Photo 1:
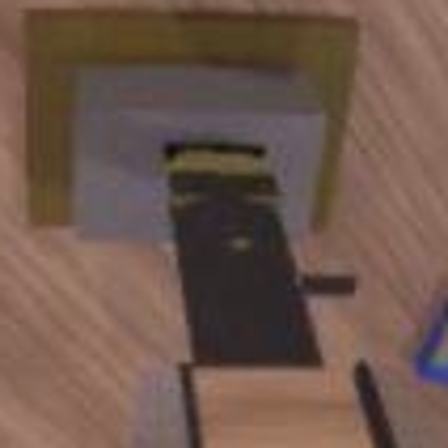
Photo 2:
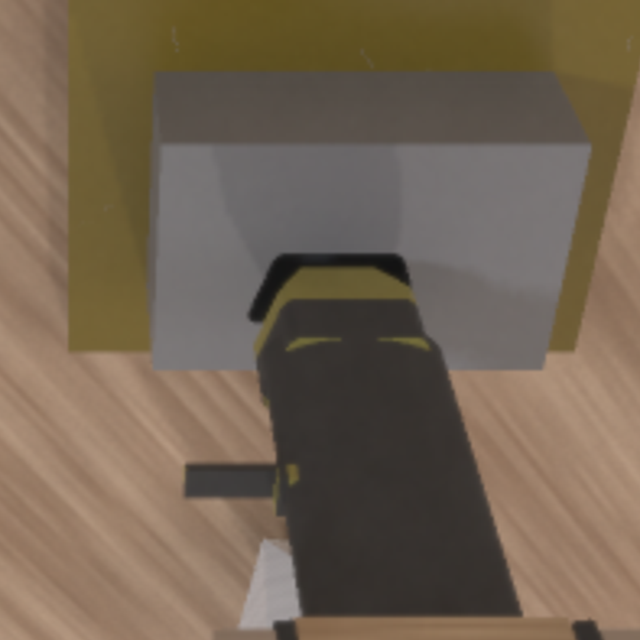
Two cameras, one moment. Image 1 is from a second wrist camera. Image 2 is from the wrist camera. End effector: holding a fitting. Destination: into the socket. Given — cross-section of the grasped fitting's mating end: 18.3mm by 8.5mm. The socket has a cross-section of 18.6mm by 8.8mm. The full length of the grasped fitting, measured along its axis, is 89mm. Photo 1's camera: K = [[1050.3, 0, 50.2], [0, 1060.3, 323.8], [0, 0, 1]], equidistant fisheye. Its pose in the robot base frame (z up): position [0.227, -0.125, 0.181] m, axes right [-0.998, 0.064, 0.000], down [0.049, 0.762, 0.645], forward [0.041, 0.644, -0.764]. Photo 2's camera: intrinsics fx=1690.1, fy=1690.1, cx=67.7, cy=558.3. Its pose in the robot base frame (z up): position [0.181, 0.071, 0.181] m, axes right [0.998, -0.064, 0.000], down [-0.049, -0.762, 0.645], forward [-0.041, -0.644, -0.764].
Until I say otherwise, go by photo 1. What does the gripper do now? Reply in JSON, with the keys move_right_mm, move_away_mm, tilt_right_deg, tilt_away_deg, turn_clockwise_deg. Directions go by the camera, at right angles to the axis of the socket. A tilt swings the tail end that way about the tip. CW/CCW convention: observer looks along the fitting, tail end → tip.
{"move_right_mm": 0.0, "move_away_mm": 0.0, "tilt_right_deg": 0, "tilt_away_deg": 0, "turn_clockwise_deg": 0}
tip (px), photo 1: x=213, y=165
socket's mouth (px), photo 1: x=213, y=165
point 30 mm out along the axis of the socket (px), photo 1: x=237, y=268
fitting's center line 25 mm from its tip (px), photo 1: x=233, y=249
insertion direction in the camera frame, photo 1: [0.00, -0.65, 0.76]
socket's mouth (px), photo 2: x=335, y=288
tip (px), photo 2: x=335, y=289
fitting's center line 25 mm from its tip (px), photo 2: x=367, y=424
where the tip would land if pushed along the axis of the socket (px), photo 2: x=335, y=288
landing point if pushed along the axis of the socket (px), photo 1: x=213, y=165
